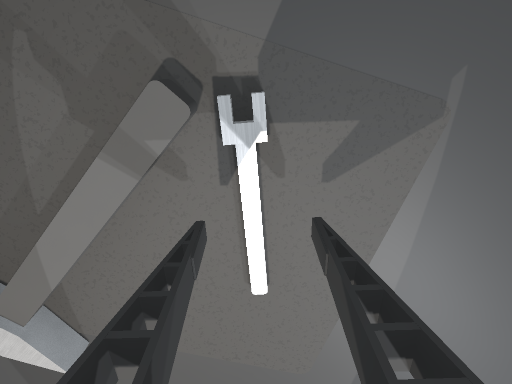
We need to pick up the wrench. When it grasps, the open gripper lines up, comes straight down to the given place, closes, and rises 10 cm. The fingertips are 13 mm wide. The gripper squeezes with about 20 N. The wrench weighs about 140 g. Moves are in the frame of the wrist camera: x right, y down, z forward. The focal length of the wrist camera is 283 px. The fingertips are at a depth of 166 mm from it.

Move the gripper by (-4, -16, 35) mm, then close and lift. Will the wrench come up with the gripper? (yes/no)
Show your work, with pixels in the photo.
Open fingertips: (209, 200) and (295, 198)
Their height above the table: 5 mm
Way in: clear.
The fingers overlap it by 3 mm from their tips.
Width at the pads: 12 mm
Once gripped, the pads press on it head-on.
Weight: about 140 g
Center of mass: (251, 198), 1 mm horizontally from the middle of where it's gripped
The pads can hold that.
Answer: yes

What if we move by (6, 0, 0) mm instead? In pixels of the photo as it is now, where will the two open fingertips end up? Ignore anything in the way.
(216, 230) and (322, 227)

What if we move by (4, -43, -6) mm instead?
(210, 156) and (319, 153)

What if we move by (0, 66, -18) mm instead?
(200, 360) and (318, 356)

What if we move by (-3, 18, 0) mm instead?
(200, 261) and (306, 258)

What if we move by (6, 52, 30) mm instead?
(222, 299) and (311, 296)

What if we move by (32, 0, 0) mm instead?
(260, 230) and (366, 227)

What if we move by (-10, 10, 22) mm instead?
(197, 240) and (290, 237)
